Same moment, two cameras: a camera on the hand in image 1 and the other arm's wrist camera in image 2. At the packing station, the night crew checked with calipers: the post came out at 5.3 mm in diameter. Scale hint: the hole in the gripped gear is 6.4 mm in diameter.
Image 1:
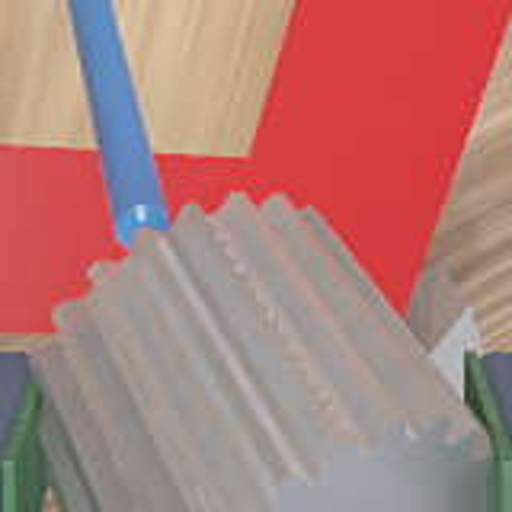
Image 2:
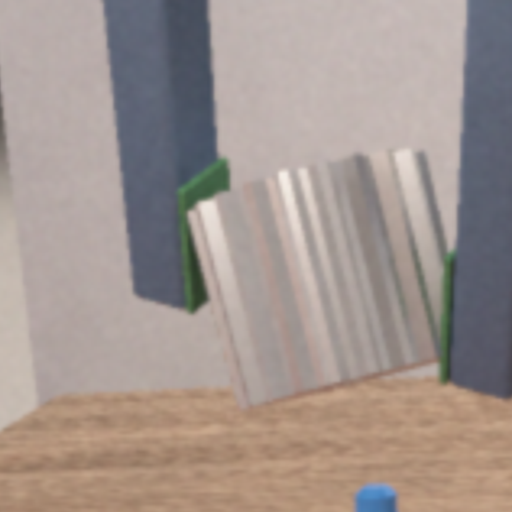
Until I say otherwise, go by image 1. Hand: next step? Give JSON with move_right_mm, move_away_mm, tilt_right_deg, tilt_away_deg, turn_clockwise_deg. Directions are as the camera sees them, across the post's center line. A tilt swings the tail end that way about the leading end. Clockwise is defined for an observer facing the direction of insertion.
{"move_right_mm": -1.8, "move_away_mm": -0.3, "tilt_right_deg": -13, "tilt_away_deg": -5, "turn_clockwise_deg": 0}
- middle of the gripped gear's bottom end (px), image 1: (191, 338)
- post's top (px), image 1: (144, 234)
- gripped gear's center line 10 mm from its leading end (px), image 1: (245, 432)
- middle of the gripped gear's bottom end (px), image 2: (355, 381)
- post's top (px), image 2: (375, 486)
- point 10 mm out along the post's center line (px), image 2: (370, 405)
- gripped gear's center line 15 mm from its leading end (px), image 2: (325, 258)
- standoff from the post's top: 13.0 mm
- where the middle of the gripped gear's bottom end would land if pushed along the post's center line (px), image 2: (361, 485)
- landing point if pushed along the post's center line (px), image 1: (163, 231)
